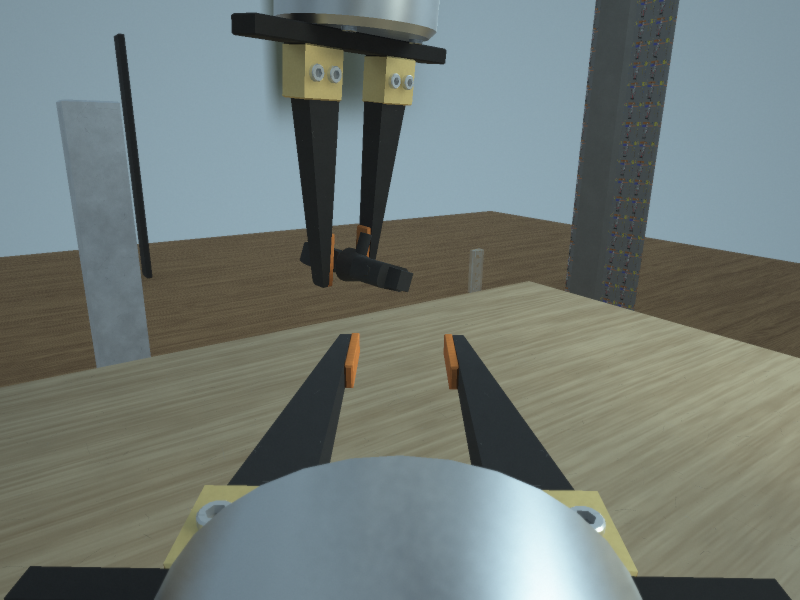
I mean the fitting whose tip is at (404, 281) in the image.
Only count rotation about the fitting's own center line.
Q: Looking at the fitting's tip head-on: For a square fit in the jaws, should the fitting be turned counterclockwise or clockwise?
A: Counterclockwise
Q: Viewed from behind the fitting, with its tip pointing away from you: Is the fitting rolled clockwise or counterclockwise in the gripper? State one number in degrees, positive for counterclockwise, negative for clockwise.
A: +19
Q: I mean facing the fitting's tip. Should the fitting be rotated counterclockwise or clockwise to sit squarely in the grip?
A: Counterclockwise
